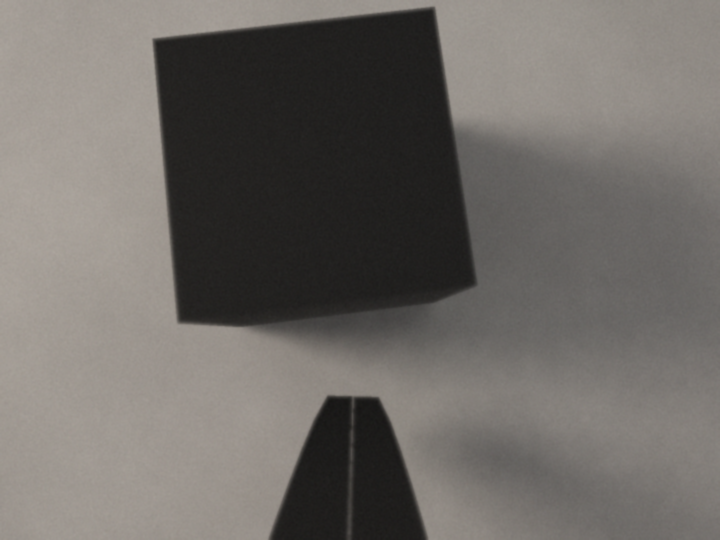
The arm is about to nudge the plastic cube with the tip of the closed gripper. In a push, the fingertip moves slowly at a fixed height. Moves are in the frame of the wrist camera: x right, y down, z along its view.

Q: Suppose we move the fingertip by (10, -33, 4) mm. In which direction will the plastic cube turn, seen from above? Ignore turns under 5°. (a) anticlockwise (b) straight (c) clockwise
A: a
